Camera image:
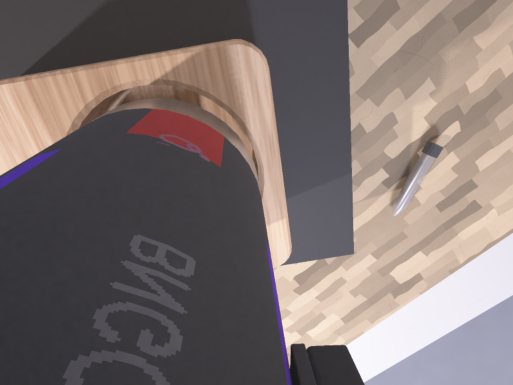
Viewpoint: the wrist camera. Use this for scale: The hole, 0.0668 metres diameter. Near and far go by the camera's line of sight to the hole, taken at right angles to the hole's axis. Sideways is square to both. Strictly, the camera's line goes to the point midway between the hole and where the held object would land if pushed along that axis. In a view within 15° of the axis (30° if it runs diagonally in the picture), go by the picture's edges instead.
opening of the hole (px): (166, 182)
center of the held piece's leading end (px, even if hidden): (169, 189)
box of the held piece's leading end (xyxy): [81, 104, 252, 258]
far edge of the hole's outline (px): (135, 252)
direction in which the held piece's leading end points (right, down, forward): [-0.06, -0.44, 0.90]
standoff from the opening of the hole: 3.8 mm
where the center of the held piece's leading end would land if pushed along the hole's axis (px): (170, 185)

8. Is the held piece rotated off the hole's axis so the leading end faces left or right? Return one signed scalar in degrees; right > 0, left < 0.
-0.1

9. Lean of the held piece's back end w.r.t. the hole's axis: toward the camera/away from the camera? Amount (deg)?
0.0°

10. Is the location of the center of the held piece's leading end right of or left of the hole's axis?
right

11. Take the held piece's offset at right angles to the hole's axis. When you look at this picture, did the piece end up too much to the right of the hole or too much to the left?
right
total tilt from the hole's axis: 0.1°
